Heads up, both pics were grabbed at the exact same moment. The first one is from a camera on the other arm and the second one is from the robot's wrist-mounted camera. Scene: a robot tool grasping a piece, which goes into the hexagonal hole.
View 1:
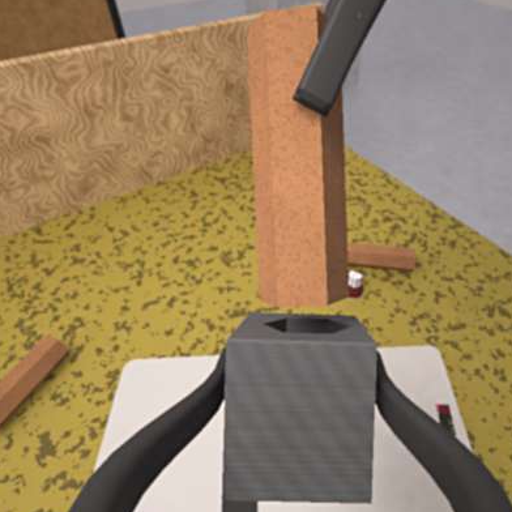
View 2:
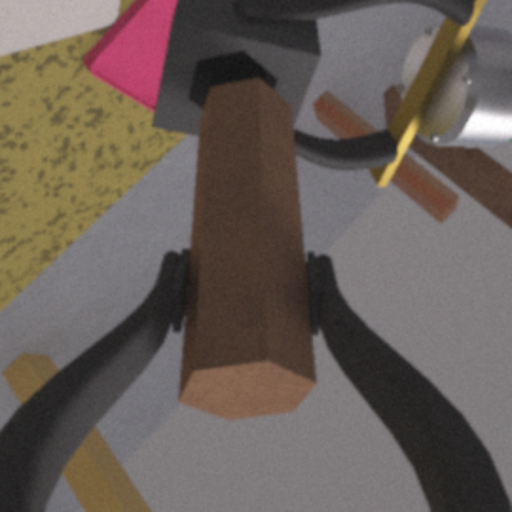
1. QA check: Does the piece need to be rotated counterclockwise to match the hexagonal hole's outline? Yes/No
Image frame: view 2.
Yes
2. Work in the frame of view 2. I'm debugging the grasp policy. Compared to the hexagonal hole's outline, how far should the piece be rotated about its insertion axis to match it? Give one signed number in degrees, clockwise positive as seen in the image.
-2°
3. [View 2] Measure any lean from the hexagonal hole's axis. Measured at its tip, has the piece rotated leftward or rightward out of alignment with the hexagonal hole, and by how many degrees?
Leftward, 2°
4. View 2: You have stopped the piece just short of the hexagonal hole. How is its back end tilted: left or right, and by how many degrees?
Right, 2°
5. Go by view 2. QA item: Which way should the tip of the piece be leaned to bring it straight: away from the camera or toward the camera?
The tip should be leaned 5° away from the camera.
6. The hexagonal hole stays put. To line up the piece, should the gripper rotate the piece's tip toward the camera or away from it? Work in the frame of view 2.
Rotate the tip 5° away from the camera.
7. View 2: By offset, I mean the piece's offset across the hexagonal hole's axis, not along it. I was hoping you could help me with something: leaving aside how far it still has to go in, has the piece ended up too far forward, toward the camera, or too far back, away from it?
back
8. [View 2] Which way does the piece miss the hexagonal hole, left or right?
right
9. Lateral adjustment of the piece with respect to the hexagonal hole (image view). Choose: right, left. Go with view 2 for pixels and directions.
Left
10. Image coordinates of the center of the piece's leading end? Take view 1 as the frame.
(304, 298)
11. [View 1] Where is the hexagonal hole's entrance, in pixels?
(307, 325)
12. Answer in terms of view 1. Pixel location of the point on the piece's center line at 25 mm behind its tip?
(301, 235)
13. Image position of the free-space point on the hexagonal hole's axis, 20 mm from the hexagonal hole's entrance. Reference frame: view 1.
(308, 276)
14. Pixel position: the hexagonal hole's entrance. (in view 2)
(232, 88)
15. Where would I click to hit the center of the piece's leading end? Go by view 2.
(244, 113)
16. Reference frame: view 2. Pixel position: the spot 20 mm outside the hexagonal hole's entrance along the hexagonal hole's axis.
(229, 120)
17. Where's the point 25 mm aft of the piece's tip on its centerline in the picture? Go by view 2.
(245, 161)
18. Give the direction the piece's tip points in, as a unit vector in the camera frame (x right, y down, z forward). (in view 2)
[-0.04, -0.67, 0.74]
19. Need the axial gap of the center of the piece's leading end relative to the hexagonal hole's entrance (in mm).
11.5 mm
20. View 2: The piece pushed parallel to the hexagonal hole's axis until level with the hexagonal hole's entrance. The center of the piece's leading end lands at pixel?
(245, 95)
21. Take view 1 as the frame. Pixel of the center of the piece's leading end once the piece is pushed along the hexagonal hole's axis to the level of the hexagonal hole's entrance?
(303, 327)
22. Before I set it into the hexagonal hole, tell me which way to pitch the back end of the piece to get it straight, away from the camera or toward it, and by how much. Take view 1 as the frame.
Away from the camera by 3°
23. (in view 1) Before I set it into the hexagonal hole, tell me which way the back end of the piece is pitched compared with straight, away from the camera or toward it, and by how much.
Toward the camera by 3°
